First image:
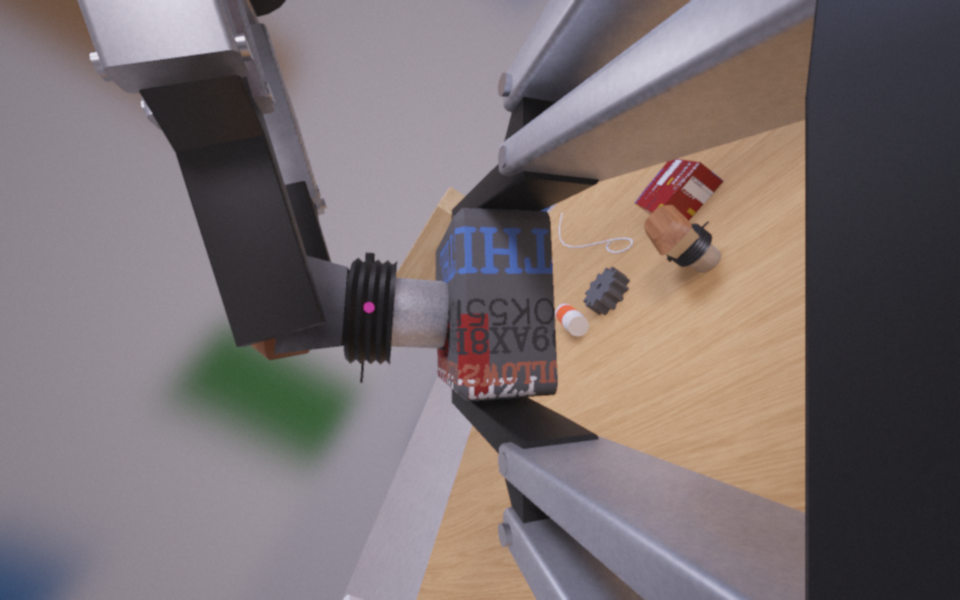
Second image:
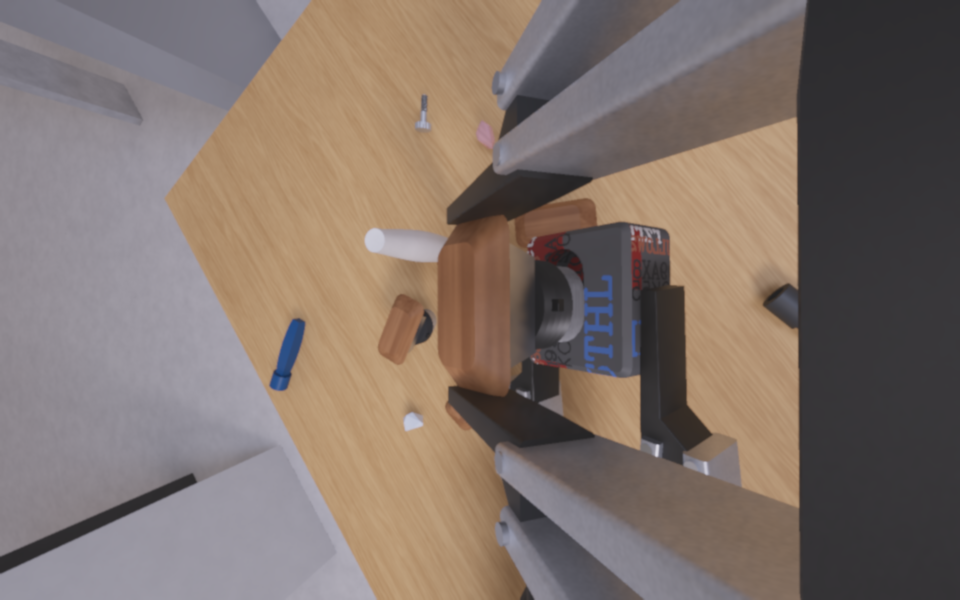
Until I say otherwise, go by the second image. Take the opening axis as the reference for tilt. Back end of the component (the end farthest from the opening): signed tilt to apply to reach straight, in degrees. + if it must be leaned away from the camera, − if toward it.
4.6°
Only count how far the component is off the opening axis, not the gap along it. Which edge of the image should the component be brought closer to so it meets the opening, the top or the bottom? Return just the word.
top
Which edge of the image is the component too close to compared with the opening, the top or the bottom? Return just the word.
bottom
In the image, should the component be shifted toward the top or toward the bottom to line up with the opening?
Toward the top
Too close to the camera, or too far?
Too close.
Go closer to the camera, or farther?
Farther.
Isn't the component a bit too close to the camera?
Yes
